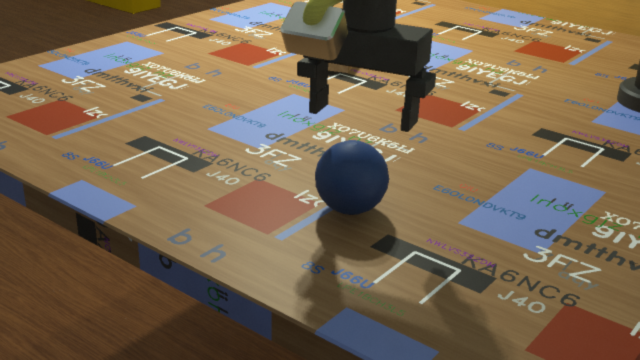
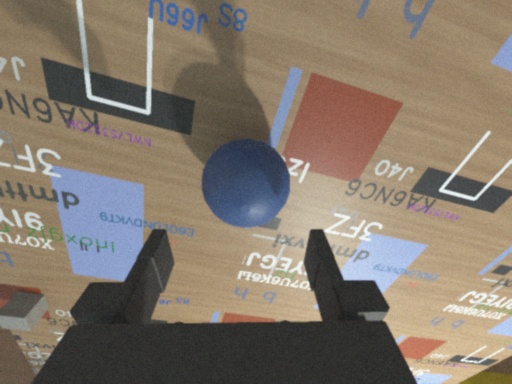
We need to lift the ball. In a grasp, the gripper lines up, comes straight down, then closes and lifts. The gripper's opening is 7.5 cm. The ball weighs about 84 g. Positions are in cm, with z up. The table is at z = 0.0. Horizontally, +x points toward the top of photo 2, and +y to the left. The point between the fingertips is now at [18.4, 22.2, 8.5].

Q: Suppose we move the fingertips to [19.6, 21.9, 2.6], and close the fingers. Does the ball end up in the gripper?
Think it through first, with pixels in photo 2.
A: Open fingertips: [196, 178] and [294, 179]
Their height above the table: 2.6 cm
Way in: clear.
The fingers overlap it by 3.8 cm from their tips.
Width at the pads: 6.4 cm
Once gripped, the pads press on it head-on.
Weight: about 84 g
Center of mass: [246, 183], 0.1 cm horizontally from the middle of where it's gripped
The pads can hold that.
Answer: Yes.

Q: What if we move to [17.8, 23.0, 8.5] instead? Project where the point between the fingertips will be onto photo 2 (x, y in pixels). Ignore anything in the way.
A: [225, 255]

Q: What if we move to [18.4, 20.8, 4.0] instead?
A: [262, 201]

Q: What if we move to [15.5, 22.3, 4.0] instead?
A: [242, 231]

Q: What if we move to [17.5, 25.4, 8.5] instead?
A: [184, 259]
